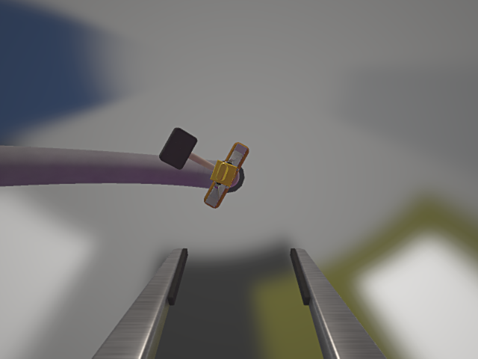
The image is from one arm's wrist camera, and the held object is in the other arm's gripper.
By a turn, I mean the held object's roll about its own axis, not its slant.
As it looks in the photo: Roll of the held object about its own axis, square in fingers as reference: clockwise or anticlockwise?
Anticlockwise

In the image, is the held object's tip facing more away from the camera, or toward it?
Toward

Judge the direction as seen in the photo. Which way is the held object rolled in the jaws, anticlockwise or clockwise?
Anticlockwise
